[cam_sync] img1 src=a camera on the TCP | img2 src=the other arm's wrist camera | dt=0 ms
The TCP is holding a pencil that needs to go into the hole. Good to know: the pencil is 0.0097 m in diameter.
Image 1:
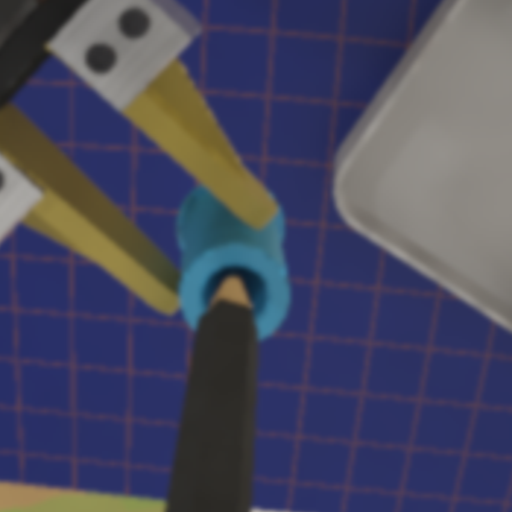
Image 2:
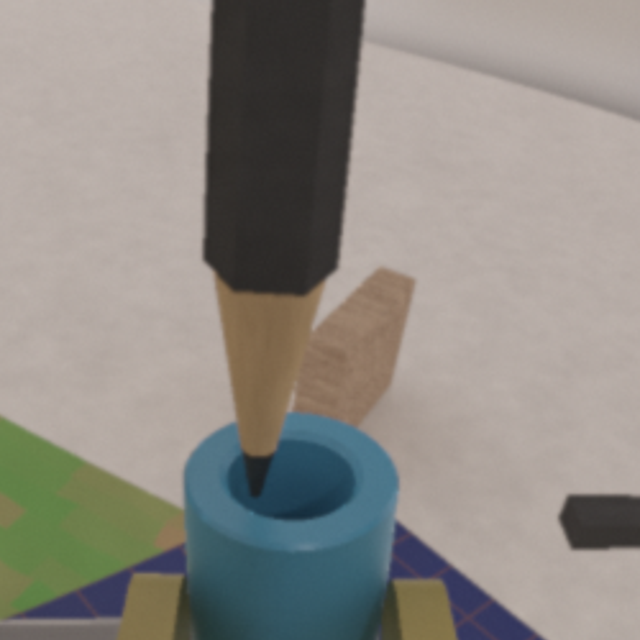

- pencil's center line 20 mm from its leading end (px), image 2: (268, 289)
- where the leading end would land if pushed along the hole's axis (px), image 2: (255, 495)
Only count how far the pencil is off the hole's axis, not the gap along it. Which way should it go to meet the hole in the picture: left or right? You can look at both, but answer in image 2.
Right
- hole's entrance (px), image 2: (291, 472)
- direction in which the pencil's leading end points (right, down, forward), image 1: [0.12, -0.47, 0.87]
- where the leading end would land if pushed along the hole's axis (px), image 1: (233, 273)
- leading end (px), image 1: (233, 273)
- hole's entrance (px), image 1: (235, 297)
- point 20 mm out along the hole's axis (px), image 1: (238, 346)
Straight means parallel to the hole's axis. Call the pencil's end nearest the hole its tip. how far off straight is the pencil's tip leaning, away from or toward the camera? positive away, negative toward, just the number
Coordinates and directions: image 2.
+2°
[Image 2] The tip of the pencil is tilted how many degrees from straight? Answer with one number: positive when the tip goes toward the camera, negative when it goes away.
-2°
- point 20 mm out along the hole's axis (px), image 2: (298, 266)
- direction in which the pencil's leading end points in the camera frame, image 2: [-0.06, 0.86, 0.51]
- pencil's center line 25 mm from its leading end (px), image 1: (227, 334)
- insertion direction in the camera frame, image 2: [-0.02, 0.88, 0.47]
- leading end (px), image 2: (255, 494)
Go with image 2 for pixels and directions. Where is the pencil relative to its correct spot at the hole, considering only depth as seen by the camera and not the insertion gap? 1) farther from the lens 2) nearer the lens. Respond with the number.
2
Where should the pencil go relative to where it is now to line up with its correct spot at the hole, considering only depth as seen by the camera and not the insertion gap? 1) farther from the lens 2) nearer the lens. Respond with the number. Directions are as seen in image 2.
1
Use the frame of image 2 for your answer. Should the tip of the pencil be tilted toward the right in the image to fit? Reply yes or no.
yes
